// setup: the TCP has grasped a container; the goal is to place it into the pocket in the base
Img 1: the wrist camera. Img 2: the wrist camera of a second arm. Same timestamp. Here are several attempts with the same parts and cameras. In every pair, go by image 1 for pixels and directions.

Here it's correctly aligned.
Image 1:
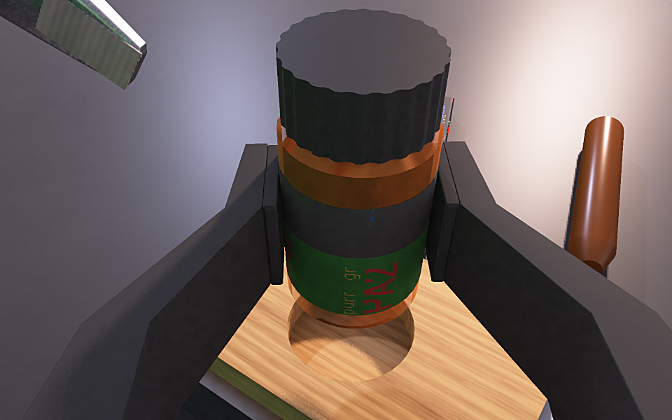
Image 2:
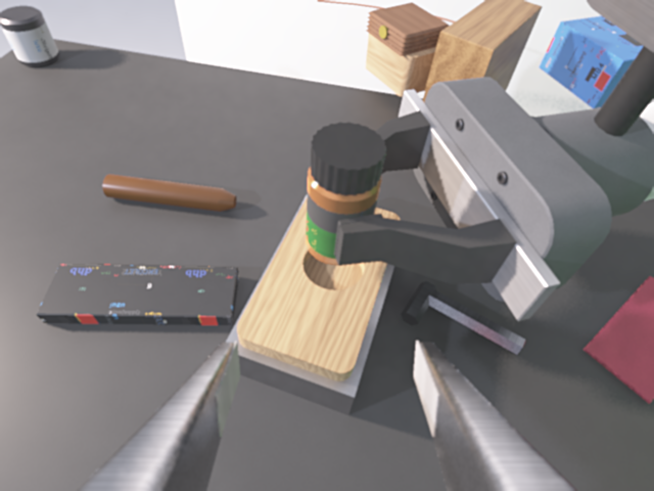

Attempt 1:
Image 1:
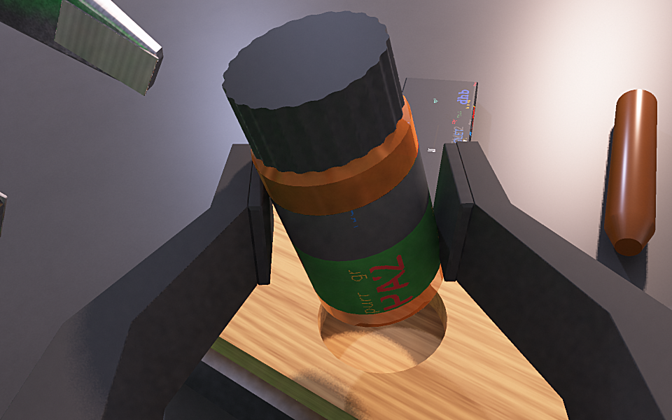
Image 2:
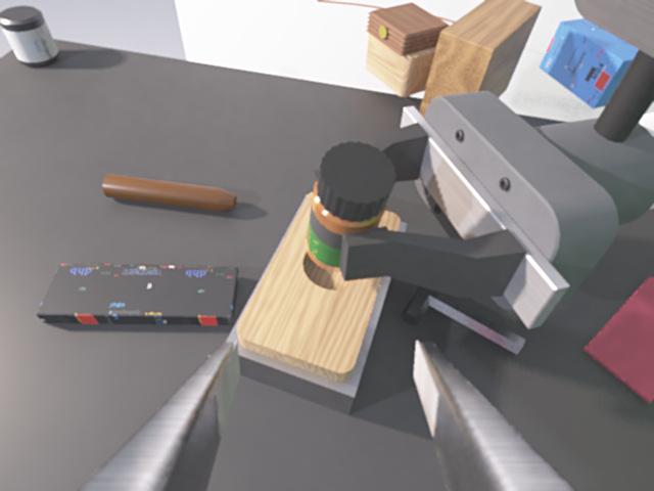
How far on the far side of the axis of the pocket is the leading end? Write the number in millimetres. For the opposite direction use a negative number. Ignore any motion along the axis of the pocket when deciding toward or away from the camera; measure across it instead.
0.1

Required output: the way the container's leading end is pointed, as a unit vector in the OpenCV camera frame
[0.27, 0.69, 0.67]

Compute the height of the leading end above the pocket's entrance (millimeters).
13.7 mm
